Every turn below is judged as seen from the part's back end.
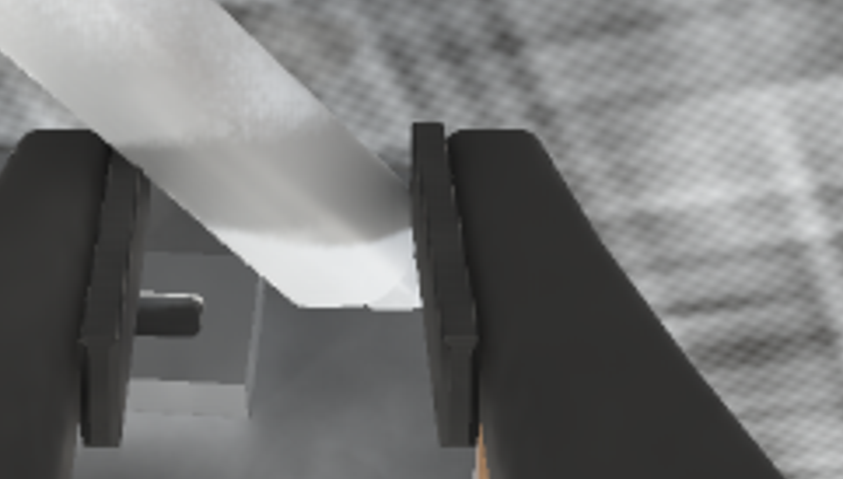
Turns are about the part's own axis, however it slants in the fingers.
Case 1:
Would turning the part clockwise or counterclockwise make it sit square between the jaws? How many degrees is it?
21° counterclockwise
